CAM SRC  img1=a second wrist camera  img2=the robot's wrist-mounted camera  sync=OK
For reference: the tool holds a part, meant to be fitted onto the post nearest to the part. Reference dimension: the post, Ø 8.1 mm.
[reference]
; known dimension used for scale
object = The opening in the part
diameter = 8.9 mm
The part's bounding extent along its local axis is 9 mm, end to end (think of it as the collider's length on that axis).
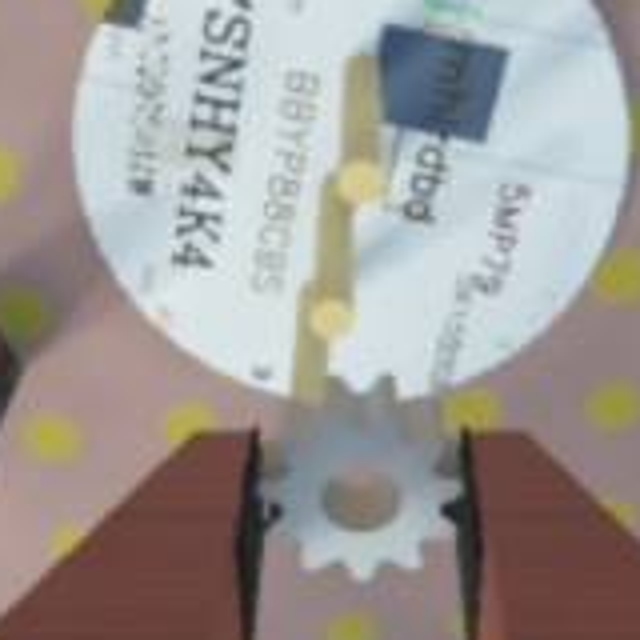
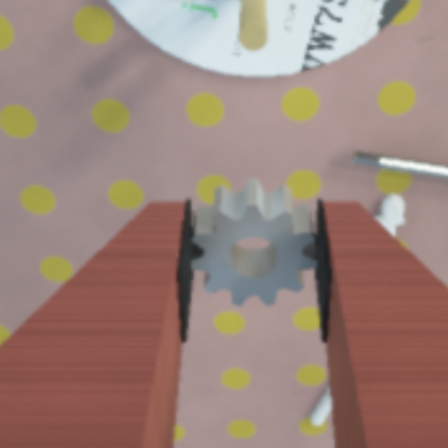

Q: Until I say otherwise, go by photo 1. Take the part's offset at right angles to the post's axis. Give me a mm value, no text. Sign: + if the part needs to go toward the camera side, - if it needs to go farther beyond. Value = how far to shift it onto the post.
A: -2.8

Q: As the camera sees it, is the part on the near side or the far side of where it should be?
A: the near side
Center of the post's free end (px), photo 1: (361, 183)
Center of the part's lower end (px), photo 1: (361, 455)
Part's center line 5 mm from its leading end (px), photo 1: (361, 481)
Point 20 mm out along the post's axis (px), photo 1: (361, 231)
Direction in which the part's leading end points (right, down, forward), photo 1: [0.00, -0.55, 0.83]
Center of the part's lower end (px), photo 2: (253, 230)
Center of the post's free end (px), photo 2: (253, 37)
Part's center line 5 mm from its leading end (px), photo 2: (253, 246)
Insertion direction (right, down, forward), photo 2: [0.00, -0.55, 0.83]
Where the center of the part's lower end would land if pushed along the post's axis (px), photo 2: (253, 47)
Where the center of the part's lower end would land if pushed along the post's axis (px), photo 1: (360, 168)
